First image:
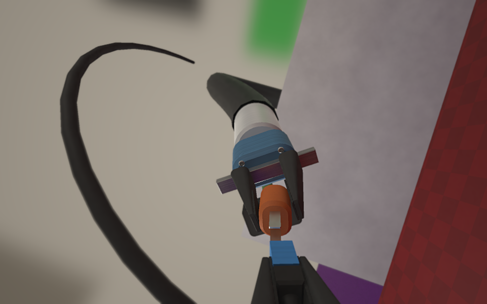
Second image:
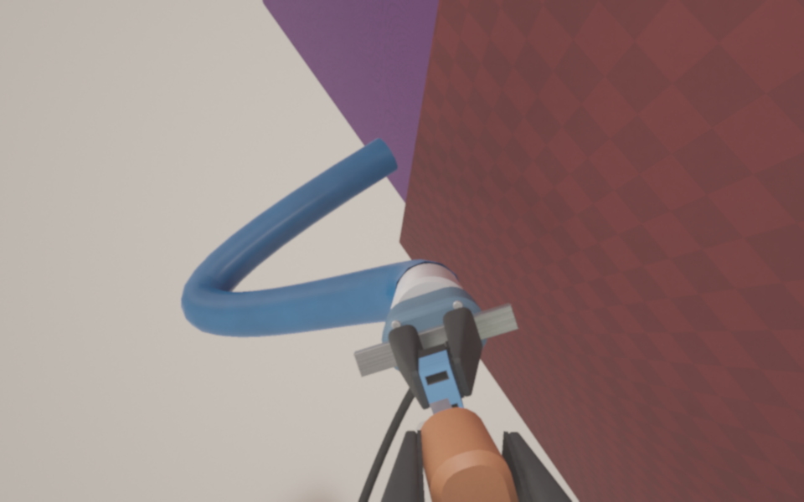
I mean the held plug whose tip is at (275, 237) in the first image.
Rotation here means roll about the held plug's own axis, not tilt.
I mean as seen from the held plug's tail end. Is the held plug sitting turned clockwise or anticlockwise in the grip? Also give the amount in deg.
16.3 degrees anticlockwise
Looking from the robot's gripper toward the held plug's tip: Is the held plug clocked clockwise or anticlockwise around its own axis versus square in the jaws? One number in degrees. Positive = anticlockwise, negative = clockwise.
+16.3
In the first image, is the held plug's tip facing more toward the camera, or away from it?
Toward
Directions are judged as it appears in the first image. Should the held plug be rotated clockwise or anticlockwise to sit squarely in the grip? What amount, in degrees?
16.3 degrees anticlockwise
